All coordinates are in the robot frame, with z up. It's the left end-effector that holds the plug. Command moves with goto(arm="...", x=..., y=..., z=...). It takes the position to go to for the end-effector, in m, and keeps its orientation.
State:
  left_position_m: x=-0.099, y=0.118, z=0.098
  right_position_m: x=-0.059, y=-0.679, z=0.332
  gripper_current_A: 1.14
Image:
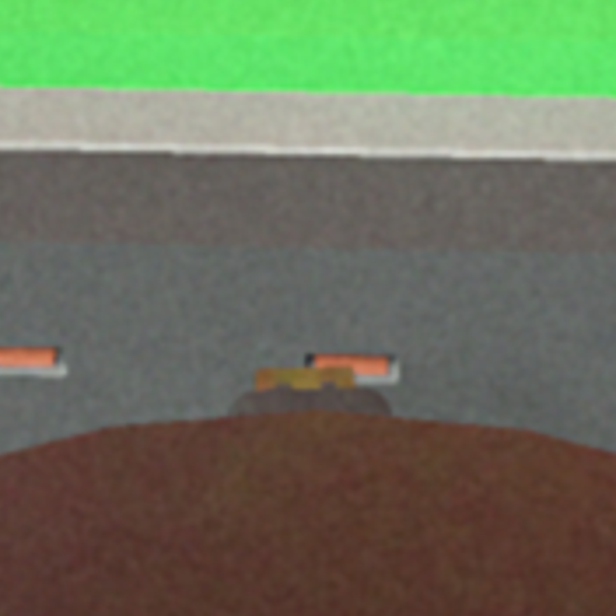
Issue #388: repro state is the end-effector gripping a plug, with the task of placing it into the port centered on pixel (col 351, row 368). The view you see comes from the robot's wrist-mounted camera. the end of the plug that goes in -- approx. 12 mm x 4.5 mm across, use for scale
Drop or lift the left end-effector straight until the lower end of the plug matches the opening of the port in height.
goto(arm="left", x=-0.099, y=0.118, z=0.080)
